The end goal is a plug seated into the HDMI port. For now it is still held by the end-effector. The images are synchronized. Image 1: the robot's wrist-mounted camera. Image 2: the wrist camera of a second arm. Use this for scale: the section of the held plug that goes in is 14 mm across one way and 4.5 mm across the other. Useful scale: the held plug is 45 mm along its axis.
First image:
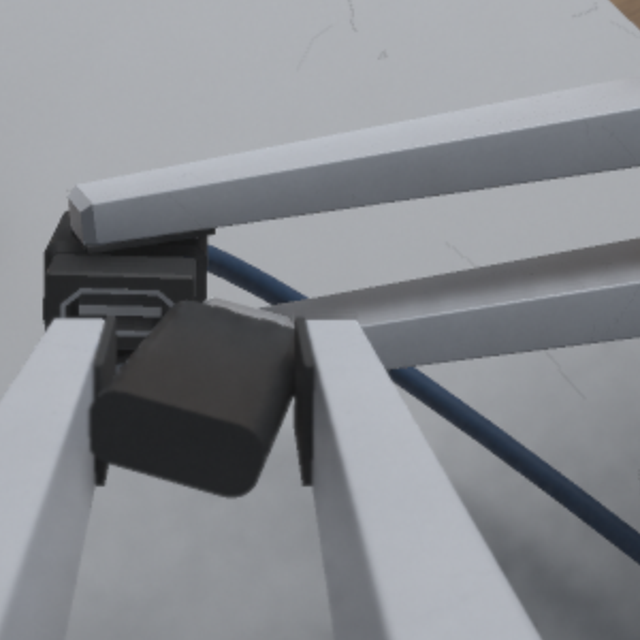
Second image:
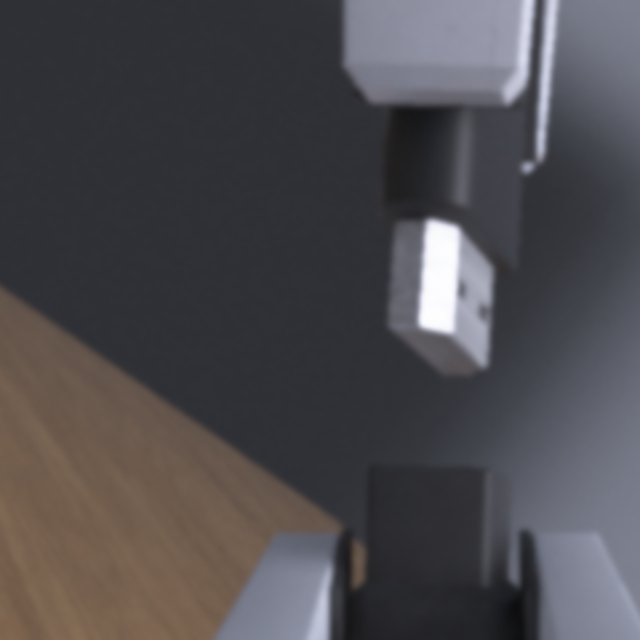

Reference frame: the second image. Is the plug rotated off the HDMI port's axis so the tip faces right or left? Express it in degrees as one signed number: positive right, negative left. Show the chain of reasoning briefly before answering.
Tip at [442, 352]
20 mm back along its center line: [457, 121]
If it were straight, that would be at [450, 107]
The difference has a component of 7.0 px right
At about 12.13 px/mm, that's 7.0 / 12.13 = 0.6 mm
Its rear end leans asin(0.6 / 20) = 2° that way, so its tip points left
Answer: -2

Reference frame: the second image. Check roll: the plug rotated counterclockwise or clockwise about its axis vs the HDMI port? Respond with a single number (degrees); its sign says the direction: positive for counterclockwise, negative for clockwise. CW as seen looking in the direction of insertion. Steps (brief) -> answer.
Across its tip, its midline runs from [416, 353] to [469, 351]
Matched to the HDMI port, that would run from [415, 351] to [470, 353]
So it's rolled about 11° clockwise
Answer: -11

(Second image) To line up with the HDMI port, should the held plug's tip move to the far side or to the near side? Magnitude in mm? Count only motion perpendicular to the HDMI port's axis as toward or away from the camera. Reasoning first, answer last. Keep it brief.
The second image: tip at [442, 352], HDMI port at [443, 469]
The first image: tip at [247, 322], HDMI port at [119, 312]
Let g be the gap along the axis, d the offset away from the second image's camera, and s the offset to the right in the second image
s ≈ -0.4 mm
In the second image it looks 9.5 mm out along the axis: 1.0 g - 0.03 d = 9.5
In the first image it looks 16.3 mm across the axis (right is positive): -0.94 d - 0.33 s = 16.3
Solving: g = 9.0 mm, d = -17.2 mm
Answer: Far side, 17.2 mm

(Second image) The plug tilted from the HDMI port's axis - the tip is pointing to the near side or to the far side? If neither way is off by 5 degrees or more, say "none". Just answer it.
Near side
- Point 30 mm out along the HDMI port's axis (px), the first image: [101, 385]
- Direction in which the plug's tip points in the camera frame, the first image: [0.19, -0.20, 0.96]
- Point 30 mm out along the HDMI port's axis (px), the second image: [454, 139]
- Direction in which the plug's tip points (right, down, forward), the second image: [-0.06, 0.97, -0.22]
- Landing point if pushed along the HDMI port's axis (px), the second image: [439, 463]
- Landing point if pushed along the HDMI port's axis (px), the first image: [246, 303]
